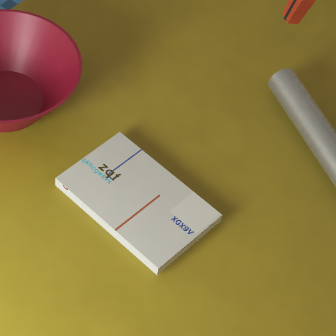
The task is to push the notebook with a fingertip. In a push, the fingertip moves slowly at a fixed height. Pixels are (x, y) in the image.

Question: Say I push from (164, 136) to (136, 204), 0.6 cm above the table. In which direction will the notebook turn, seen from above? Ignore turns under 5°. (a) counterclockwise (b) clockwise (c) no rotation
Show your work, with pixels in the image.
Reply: In the image, it goes mostly down.
The center of mass is at (137, 199).
The push's line passes through the center of mass.
Pushing down, through the center of mass, slides it with almost no turn.
Answer: c
